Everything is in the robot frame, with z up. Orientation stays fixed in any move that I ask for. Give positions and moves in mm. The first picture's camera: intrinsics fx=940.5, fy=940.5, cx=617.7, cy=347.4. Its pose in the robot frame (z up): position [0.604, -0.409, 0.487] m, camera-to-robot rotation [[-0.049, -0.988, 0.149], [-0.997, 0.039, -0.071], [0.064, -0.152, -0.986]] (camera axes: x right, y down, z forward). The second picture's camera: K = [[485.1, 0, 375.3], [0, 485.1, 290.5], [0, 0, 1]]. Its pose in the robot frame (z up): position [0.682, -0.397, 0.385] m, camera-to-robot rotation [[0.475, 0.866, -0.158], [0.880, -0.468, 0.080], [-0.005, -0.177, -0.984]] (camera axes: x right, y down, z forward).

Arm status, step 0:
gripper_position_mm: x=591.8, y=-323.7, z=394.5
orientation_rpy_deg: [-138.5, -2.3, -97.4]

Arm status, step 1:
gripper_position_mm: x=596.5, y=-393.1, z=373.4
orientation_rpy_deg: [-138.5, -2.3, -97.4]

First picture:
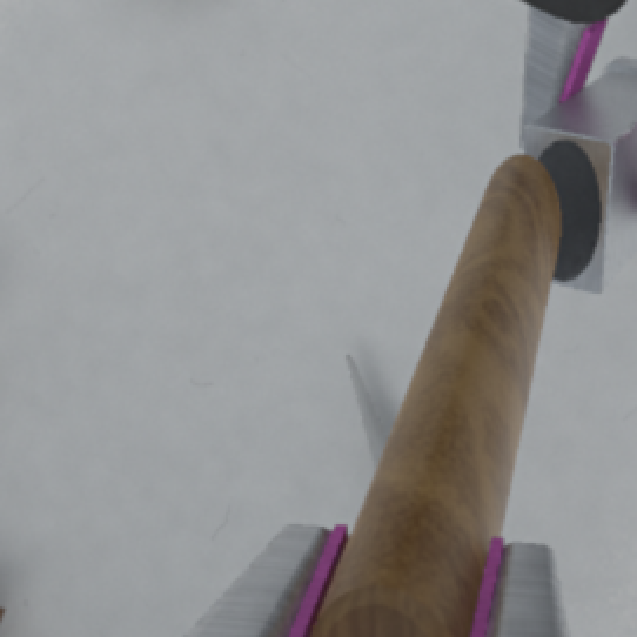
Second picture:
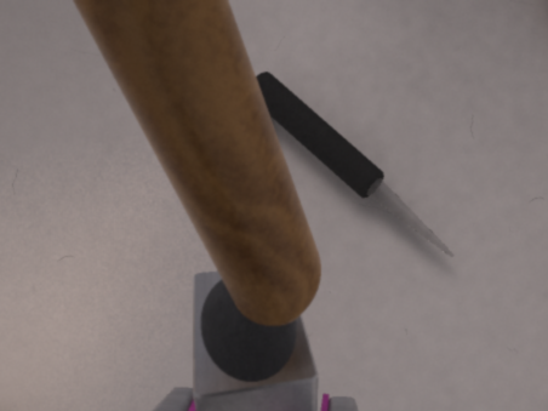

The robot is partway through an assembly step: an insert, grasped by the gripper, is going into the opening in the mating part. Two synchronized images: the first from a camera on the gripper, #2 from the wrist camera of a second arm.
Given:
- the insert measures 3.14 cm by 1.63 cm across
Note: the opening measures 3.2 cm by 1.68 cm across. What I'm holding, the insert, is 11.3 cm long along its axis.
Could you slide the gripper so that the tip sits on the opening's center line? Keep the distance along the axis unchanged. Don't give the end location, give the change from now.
x=-1.5, y=-4.9, z=1.6
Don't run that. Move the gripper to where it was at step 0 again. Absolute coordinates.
x=591.8, y=-323.7, z=394.5
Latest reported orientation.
[-138.5, -2.3, -97.4]
